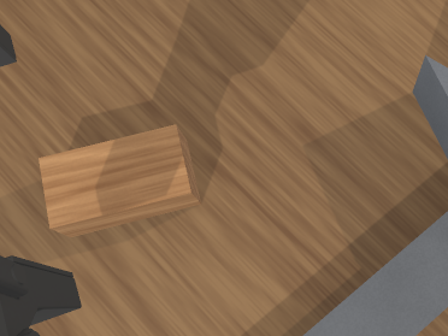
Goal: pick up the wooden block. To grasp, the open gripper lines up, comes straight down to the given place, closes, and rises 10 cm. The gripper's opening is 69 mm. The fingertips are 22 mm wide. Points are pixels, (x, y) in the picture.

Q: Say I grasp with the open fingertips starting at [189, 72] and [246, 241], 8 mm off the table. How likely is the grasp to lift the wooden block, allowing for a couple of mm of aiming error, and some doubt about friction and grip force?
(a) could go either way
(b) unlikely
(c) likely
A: a
